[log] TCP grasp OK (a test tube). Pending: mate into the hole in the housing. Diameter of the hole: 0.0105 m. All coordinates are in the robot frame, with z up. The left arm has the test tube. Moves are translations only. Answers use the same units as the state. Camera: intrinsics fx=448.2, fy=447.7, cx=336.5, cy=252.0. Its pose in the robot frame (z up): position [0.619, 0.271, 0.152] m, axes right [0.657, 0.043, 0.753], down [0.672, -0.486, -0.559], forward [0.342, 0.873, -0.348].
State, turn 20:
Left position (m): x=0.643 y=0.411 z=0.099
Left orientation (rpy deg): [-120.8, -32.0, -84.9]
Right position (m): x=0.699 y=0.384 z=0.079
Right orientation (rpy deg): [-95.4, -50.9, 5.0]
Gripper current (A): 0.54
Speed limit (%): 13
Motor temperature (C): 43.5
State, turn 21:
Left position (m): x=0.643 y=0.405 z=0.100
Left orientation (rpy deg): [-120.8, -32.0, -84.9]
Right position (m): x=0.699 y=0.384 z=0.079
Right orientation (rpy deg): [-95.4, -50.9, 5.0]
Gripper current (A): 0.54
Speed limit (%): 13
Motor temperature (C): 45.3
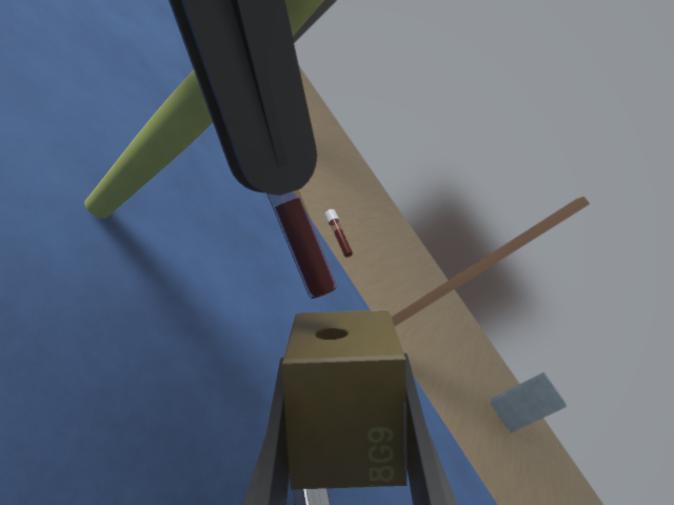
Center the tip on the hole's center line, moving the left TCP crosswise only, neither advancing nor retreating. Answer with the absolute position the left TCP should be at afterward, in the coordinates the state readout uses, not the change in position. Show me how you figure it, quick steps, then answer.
Now at x=0.643 y=0.405 z=0.100
Move by x=0.001 y=-0.003 z=0.002
x: 0.643 + 0.001 = 0.644
y: 0.405 - 0.003 = 0.402
z: 0.100 + 0.002 = 0.102
Answer: x=0.644 y=0.402 z=0.102
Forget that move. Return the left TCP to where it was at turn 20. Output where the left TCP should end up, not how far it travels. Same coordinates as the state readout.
x=0.643 y=0.411 z=0.099
